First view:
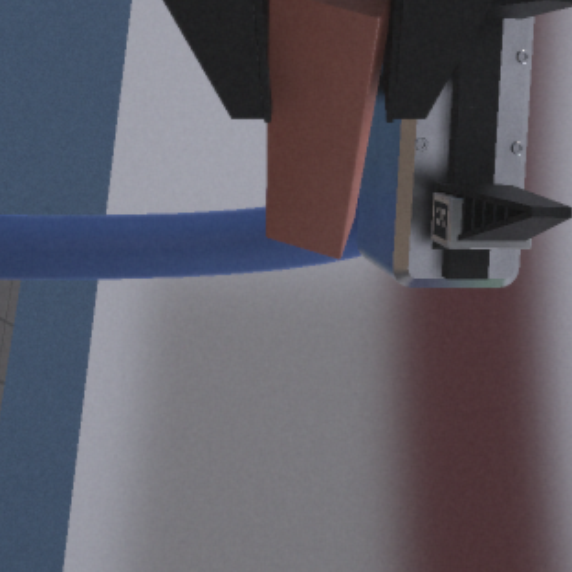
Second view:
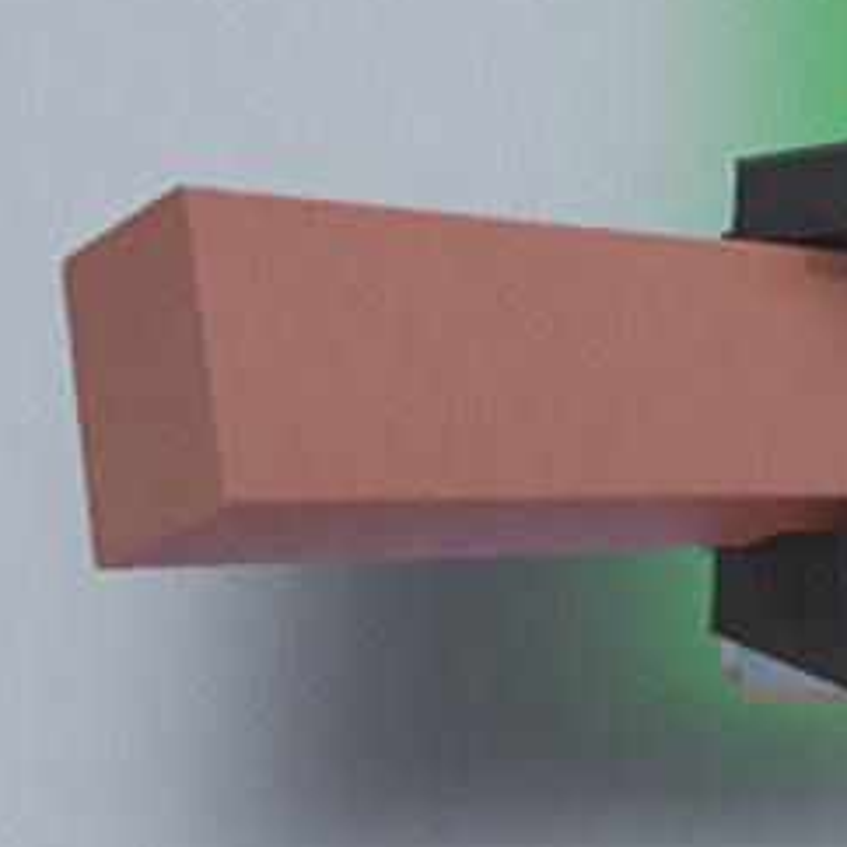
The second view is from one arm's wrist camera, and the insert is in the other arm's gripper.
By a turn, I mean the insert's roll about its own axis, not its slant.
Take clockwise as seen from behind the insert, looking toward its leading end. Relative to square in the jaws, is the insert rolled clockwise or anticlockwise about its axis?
Clockwise
